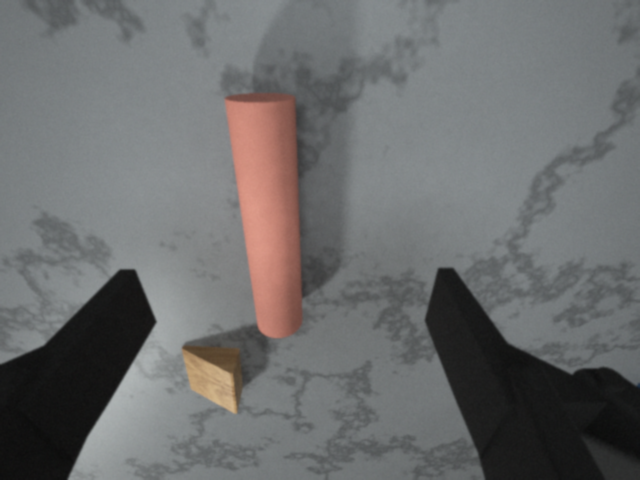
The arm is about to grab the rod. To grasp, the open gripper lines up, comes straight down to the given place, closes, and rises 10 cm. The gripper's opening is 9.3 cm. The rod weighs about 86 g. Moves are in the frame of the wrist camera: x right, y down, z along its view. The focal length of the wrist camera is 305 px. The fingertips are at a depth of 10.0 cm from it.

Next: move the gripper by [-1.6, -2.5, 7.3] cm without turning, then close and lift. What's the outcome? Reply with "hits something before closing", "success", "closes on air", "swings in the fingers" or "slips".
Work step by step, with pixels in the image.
Open fingertips: [191, 229] and [355, 228]
Their height above the table: 1.0 cm
Way in: clear.
The fingers overlap it by 2.0 cm from their tips.
Width at the pads: 2.9 cm
Once gripped, the pads press on it head-on.
Weight: about 86 g
Center of mass: [272, 232], 0.1 cm horizontally from the middle of where it's gripped
The pads can hold that.
Answer: success
